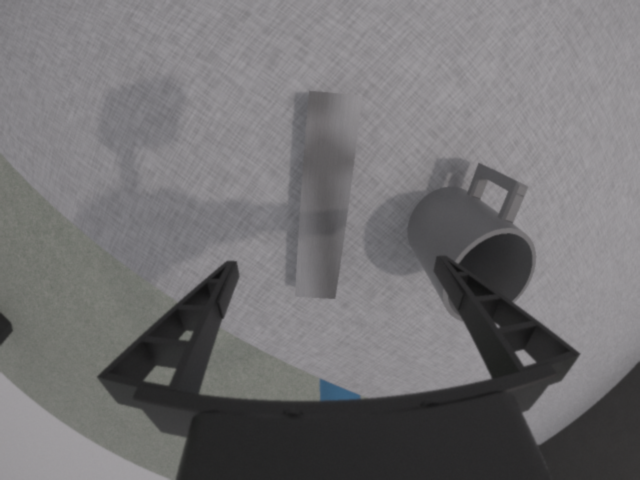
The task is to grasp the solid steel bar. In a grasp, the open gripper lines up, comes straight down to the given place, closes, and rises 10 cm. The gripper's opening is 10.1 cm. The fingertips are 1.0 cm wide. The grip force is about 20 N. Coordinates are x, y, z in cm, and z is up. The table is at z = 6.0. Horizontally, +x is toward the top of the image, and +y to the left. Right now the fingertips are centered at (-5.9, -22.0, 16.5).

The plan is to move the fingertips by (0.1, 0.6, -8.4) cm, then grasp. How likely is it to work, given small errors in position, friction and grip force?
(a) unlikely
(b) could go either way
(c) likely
b
